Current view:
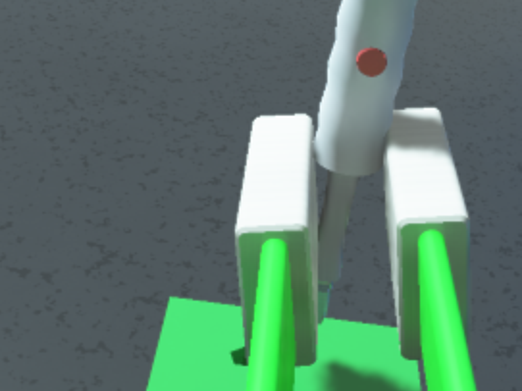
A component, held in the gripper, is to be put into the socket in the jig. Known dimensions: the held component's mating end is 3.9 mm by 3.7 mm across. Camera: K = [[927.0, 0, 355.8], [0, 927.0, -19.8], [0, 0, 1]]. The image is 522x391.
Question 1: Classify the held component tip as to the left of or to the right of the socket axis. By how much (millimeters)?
9.3 mm right

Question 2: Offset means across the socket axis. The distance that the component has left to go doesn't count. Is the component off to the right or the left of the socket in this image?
The right

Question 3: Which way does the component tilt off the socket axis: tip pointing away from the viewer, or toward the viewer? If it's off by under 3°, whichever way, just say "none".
none

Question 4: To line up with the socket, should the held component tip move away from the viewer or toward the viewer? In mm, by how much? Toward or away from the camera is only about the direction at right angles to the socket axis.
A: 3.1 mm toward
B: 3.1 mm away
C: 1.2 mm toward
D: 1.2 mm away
A
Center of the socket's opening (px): (243, 356)
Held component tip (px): (313, 317)
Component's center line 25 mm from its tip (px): (343, 174)
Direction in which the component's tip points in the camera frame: [-0.19, 0.94, 0.30]
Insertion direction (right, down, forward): [-0.18, 0.94, 0.30]
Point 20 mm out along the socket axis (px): (264, 244)
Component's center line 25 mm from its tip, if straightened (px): (342, 174)
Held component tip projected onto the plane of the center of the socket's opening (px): (305, 354)
